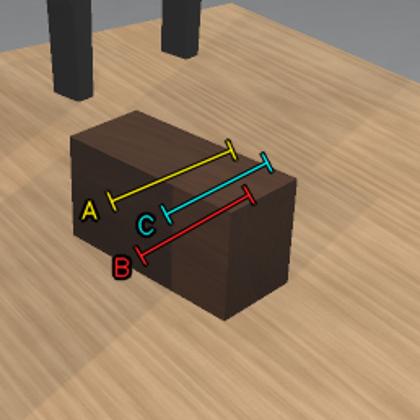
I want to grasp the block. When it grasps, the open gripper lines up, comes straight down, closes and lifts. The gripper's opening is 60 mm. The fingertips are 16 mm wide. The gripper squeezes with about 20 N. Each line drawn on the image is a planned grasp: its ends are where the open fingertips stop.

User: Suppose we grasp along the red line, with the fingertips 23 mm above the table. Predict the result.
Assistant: It's held firmly, and lifts cleanly.
